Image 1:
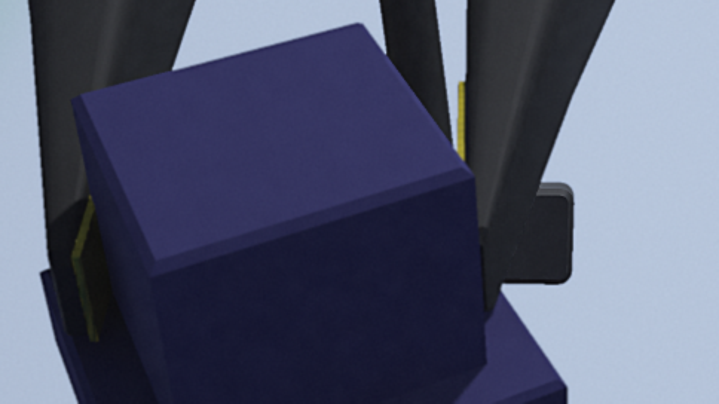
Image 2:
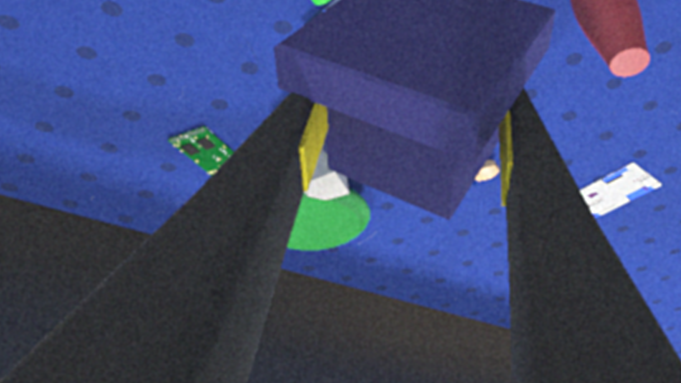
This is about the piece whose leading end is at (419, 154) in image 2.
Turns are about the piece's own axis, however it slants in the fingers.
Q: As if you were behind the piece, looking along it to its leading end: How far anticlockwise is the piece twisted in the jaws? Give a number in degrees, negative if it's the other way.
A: -23
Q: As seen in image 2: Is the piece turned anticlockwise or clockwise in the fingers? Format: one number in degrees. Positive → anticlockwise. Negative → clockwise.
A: -23
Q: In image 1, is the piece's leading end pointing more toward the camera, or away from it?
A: Toward
